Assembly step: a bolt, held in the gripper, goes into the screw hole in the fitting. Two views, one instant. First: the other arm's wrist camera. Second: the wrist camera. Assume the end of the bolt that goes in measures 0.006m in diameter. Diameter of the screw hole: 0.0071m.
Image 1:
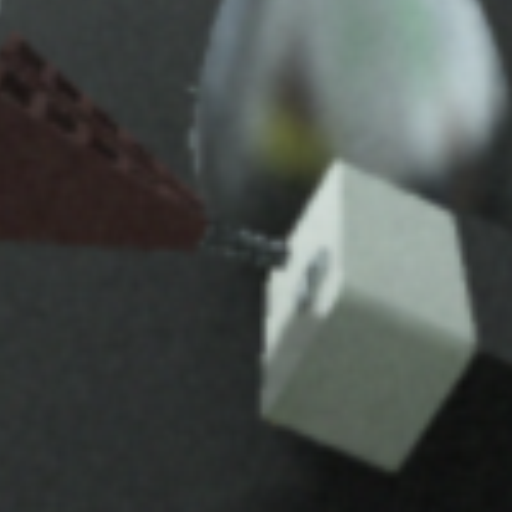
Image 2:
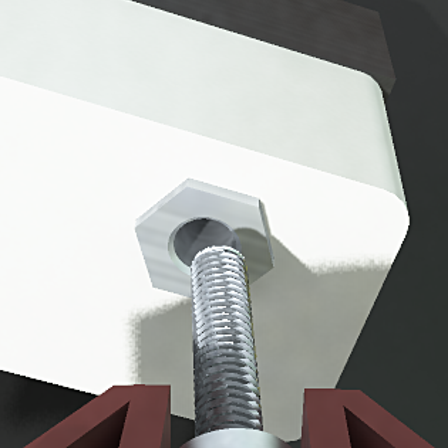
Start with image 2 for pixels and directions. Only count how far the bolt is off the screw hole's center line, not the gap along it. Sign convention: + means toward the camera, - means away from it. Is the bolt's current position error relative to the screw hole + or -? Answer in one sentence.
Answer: The error is +.

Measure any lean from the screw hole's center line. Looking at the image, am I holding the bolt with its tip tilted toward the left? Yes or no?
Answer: Yes

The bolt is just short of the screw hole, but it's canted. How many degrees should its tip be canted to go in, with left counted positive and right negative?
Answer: -6°

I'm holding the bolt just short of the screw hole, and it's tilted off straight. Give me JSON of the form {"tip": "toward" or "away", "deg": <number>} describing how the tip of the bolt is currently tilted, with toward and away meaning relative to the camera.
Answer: {"tip": "toward", "deg": 5}

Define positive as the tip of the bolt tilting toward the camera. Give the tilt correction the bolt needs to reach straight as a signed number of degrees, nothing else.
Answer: -5

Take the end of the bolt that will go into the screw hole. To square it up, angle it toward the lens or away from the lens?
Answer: Away from the lens

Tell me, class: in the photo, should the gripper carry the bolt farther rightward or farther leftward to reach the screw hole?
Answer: It should carry it farther leftward.

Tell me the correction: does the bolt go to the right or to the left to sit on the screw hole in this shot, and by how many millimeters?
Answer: To the left, 1.8 millimeters
